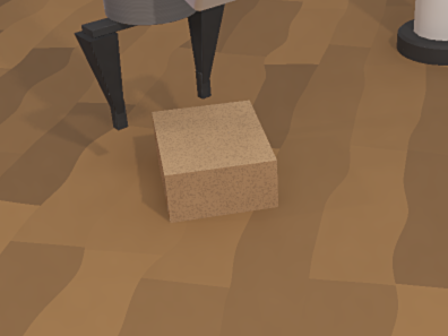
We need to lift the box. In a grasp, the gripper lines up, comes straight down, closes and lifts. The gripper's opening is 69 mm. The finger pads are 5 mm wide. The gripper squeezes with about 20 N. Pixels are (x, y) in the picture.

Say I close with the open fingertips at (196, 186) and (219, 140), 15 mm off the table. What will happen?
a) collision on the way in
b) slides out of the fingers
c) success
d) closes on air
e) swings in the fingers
a
